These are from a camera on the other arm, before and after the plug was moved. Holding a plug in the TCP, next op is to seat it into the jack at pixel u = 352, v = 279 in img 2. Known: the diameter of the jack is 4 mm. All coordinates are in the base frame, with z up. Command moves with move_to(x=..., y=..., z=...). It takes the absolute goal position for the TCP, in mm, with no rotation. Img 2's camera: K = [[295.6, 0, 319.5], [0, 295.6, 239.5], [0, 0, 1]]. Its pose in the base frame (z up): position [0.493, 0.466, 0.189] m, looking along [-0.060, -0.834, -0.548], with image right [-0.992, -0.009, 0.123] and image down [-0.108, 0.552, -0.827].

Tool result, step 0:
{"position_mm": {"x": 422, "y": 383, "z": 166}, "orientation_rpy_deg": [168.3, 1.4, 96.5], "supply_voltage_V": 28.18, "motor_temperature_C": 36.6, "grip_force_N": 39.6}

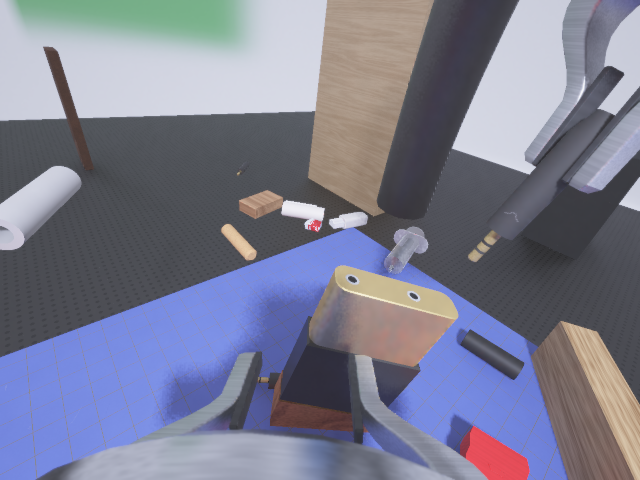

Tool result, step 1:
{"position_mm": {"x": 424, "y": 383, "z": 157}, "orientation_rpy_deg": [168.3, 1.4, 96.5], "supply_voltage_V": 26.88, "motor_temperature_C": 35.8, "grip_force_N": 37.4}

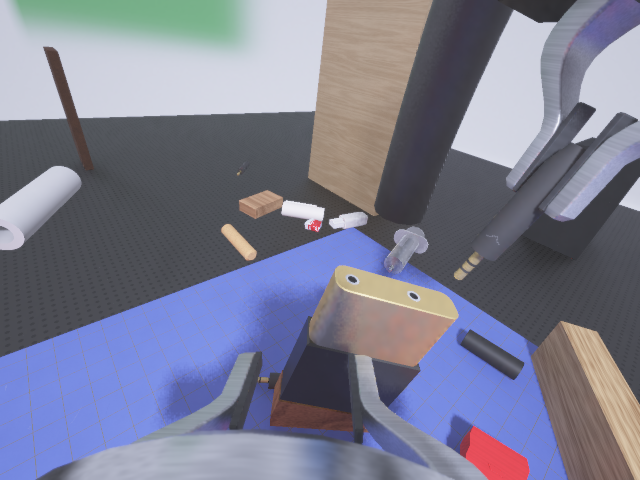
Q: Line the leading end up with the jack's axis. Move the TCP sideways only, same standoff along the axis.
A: move_to(x=457, y=375, z=164)
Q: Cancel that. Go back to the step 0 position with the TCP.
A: move_to(x=422, y=383, z=166)
